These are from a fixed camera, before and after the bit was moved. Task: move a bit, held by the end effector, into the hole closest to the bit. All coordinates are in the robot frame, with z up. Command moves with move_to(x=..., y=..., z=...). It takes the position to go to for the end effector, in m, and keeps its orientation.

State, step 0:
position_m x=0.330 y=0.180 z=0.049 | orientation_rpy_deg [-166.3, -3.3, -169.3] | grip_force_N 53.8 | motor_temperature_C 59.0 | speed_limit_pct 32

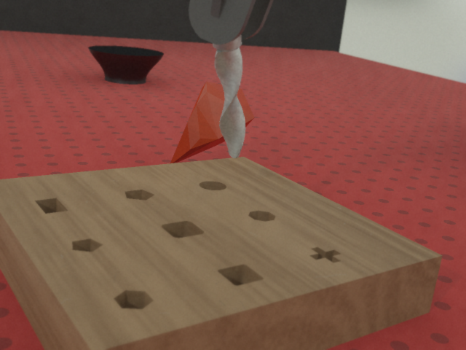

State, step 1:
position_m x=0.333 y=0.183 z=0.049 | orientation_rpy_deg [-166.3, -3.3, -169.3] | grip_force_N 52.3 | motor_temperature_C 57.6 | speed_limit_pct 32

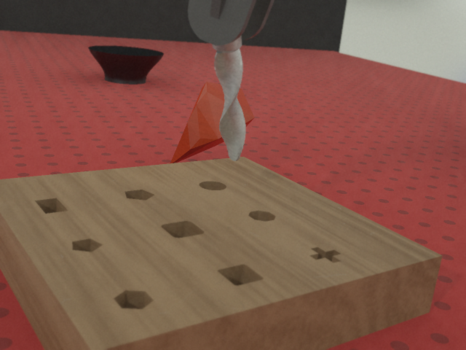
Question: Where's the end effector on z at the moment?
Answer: 0.049
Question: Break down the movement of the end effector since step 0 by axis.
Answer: x=0.003 y=0.003 z=0.000
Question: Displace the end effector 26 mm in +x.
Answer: move_to(x=0.359, y=0.183, z=0.049)
